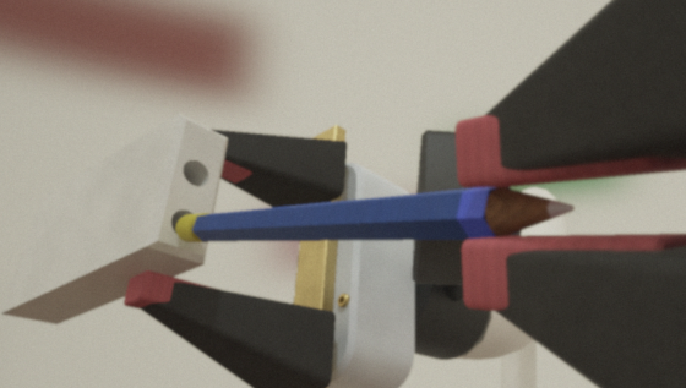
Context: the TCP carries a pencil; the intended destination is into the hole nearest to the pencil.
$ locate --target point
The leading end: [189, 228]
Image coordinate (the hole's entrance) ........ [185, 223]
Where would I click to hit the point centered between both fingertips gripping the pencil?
[485, 212]
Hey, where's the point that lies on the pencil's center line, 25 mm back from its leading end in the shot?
[226, 226]
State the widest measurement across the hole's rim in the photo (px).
30 px
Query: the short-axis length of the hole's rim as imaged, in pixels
26 px
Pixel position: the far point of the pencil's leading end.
[199, 224]
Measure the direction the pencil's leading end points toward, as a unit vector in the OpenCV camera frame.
[-0.71, 0.07, 0.70]
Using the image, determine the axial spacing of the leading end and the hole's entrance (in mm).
1.5 mm
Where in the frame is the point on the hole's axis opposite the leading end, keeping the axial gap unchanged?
[188, 222]
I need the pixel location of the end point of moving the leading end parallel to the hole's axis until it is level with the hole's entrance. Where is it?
[186, 229]
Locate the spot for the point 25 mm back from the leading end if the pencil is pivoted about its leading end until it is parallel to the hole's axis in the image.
[250, 200]
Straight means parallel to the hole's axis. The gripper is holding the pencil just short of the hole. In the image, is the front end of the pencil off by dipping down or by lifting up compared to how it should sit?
up
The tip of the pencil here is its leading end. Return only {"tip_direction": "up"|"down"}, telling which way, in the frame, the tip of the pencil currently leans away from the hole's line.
{"tip_direction": "up"}
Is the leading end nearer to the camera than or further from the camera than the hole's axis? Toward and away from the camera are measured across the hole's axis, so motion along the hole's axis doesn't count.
Nearer
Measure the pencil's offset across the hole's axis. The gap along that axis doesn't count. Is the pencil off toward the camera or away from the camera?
toward the camera
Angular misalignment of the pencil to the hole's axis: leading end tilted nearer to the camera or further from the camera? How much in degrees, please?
Further, 20°
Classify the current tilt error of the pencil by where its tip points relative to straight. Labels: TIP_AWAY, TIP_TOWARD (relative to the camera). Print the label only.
TIP_AWAY
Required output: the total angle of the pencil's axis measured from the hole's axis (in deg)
21°
